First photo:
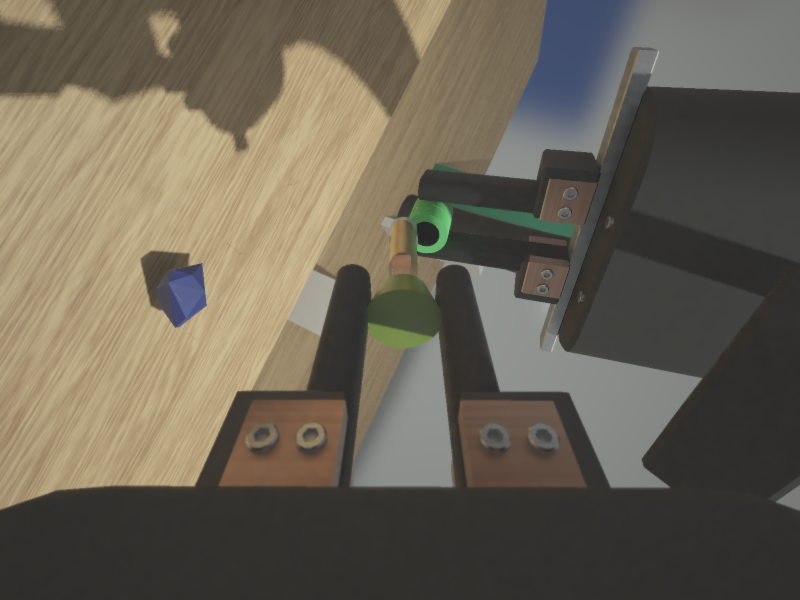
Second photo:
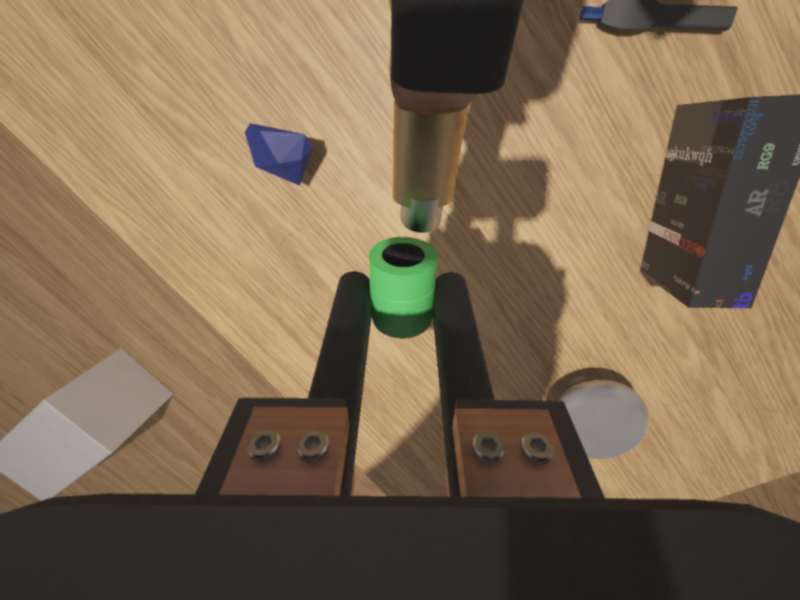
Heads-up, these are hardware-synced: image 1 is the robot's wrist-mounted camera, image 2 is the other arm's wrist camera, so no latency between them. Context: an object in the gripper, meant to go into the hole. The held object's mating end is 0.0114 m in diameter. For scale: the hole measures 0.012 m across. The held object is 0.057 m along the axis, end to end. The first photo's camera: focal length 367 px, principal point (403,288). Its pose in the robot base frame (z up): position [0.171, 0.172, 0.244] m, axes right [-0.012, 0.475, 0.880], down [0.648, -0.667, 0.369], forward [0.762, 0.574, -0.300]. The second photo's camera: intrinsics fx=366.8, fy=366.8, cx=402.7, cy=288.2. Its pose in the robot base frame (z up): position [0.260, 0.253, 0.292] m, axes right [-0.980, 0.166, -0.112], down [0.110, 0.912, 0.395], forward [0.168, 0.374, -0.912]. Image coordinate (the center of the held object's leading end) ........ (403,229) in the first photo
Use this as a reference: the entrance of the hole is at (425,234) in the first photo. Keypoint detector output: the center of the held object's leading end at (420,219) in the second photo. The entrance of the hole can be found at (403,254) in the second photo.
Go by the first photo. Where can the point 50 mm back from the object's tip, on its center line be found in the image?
(403,305)
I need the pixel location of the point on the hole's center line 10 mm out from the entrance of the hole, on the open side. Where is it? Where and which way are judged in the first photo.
(421,246)
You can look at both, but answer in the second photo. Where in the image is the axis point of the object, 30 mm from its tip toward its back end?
(430,113)
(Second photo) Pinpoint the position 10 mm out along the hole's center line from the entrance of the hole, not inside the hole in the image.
(403,222)
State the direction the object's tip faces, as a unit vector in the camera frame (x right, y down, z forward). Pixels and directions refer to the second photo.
[-0.03, 0.63, 0.78]
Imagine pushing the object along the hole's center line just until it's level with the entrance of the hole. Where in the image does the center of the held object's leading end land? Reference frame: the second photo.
(419,238)
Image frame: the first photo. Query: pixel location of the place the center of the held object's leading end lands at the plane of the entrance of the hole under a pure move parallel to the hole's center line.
(406,222)
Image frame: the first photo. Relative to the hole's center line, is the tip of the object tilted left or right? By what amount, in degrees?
left, 11°
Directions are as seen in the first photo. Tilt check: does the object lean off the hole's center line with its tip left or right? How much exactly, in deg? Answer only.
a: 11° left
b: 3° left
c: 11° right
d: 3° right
a
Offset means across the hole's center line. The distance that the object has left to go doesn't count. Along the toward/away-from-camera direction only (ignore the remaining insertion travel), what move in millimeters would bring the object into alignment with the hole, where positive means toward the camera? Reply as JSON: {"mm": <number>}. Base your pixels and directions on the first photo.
{"mm": -2}
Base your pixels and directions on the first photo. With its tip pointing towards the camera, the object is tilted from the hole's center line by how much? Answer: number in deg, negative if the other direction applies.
-4
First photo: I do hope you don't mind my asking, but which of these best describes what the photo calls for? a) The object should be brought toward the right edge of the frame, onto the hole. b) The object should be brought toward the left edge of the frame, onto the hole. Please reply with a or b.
a
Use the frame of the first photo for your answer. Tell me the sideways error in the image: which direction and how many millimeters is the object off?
Left, 9 mm
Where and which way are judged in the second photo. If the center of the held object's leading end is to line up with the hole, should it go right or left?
left
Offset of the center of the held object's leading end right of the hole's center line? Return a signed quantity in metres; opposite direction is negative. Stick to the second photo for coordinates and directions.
0.004
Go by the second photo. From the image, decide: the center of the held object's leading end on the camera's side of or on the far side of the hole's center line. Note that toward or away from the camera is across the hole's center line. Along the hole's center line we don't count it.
far side
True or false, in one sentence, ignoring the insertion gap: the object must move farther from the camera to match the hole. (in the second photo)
False, it must not move farther from the camera.
